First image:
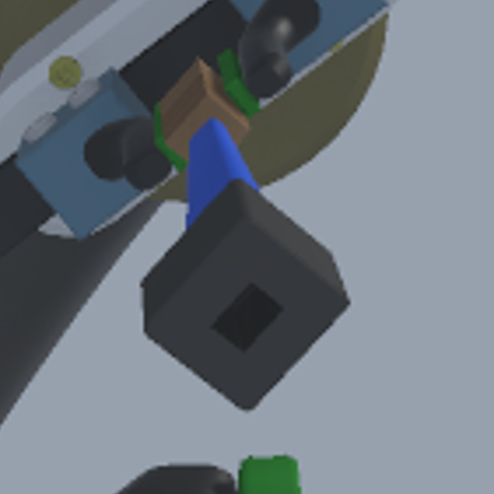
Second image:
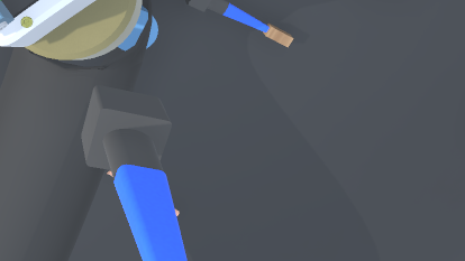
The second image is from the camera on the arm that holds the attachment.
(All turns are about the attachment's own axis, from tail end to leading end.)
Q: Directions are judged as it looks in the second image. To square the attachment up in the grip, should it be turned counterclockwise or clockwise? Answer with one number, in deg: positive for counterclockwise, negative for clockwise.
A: 11
